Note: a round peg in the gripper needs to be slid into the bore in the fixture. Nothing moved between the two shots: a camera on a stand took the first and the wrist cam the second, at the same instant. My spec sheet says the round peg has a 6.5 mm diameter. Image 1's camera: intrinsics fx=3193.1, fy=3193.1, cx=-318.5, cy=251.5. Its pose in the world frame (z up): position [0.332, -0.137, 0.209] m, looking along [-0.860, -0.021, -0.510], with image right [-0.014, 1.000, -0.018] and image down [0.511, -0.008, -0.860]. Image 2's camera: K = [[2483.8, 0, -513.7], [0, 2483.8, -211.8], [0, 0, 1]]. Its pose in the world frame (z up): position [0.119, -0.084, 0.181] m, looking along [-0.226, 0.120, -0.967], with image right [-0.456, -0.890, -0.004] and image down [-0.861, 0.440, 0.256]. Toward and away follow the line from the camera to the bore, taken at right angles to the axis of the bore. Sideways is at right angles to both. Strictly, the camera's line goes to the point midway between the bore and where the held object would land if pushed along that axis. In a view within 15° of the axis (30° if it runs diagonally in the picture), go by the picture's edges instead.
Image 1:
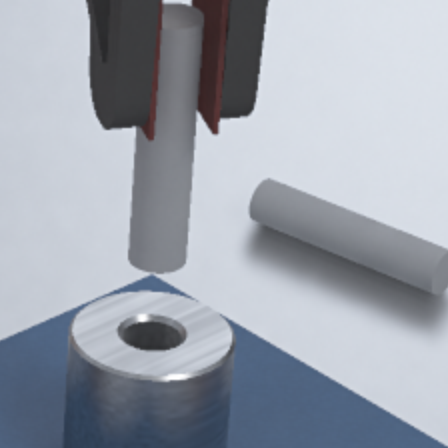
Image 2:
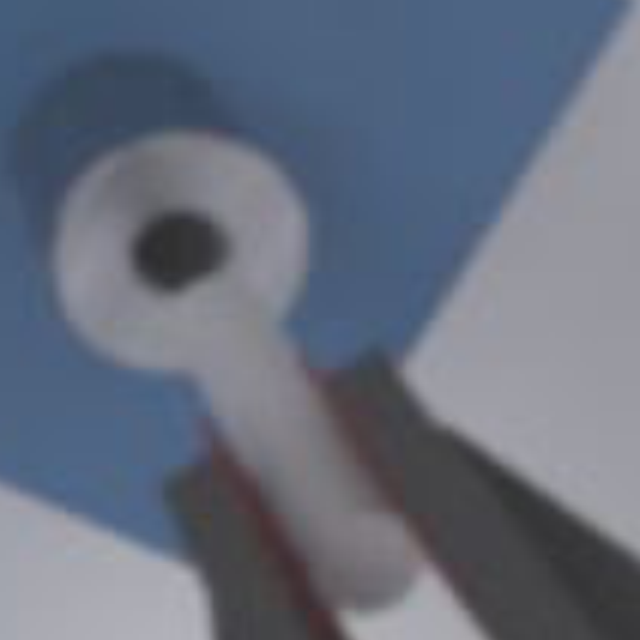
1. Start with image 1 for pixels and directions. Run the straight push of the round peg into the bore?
Yes. It's lined up and straight, so guide it straight in.
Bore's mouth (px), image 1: (152, 332)
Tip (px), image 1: (157, 258)
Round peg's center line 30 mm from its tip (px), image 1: (173, 17)
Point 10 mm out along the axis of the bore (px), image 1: (157, 256)
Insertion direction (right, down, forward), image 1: [0.02, 0.86, 0.51]
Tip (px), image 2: (218, 319)
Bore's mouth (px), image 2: (180, 257)
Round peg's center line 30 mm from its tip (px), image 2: (366, 563)
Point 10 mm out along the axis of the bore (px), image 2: (219, 321)
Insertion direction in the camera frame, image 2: [0.00, -0.26, 0.97]
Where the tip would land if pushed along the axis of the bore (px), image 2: (180, 257)
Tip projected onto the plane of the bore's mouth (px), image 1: (152, 332)
